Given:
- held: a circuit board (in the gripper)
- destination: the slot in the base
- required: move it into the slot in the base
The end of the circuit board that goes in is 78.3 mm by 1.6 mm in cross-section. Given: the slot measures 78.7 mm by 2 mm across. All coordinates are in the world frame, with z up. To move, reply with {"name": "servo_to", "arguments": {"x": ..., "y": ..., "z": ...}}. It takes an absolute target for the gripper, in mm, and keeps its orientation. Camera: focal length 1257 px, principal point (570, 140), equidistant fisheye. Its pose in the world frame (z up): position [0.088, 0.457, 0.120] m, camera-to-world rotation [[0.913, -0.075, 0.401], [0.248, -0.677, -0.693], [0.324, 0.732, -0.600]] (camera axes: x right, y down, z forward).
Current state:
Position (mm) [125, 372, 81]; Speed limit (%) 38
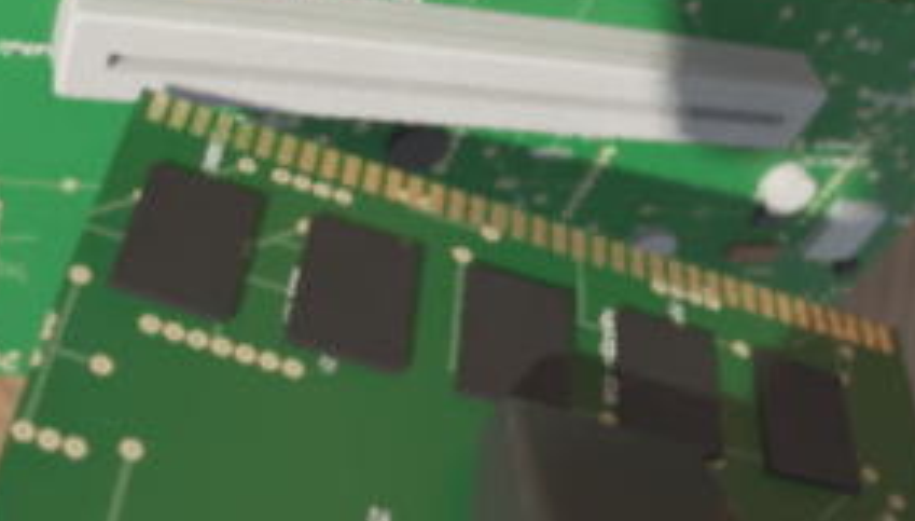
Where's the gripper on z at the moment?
81 mm
